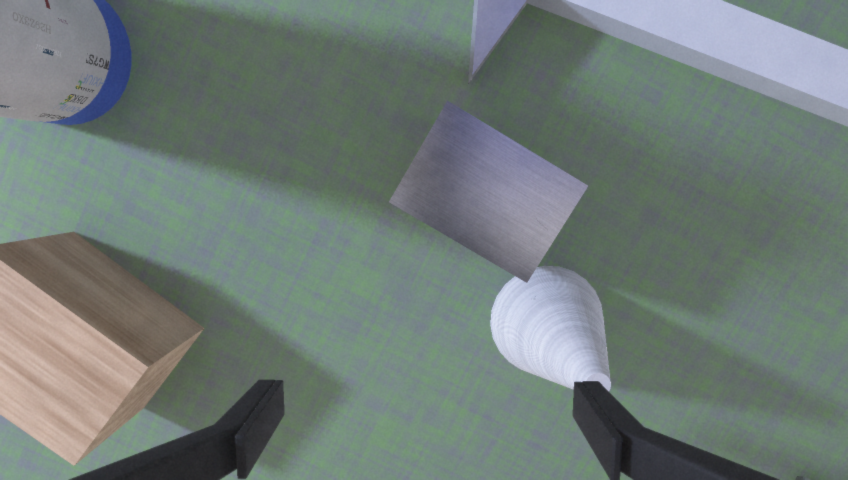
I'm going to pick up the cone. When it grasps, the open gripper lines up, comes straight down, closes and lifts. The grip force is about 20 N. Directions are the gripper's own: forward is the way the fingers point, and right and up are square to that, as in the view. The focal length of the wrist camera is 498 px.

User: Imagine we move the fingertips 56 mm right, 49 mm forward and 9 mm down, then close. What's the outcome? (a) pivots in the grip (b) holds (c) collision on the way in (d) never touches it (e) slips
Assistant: b

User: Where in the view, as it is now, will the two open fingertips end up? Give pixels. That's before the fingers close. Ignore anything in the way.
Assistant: (471, 363) and (684, 364)

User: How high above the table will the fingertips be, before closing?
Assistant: 49 mm
